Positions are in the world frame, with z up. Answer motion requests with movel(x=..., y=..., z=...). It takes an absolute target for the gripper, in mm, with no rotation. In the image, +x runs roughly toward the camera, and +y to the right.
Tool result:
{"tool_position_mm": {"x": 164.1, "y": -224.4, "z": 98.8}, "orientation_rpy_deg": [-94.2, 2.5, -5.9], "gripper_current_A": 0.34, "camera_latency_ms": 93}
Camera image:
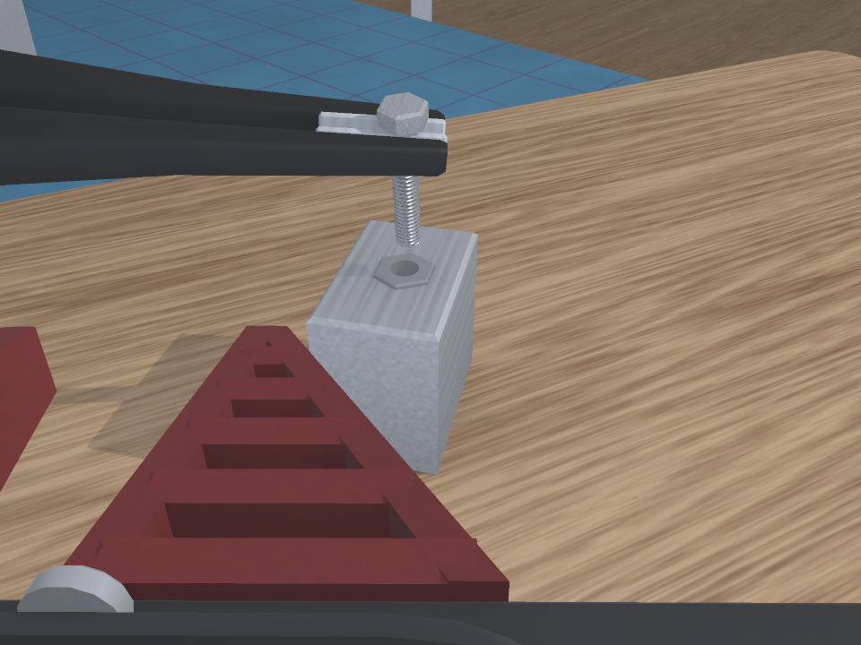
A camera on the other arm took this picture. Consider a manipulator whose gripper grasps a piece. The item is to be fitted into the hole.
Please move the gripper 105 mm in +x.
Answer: movel(x=269.1, y=-224.4, z=98.8)
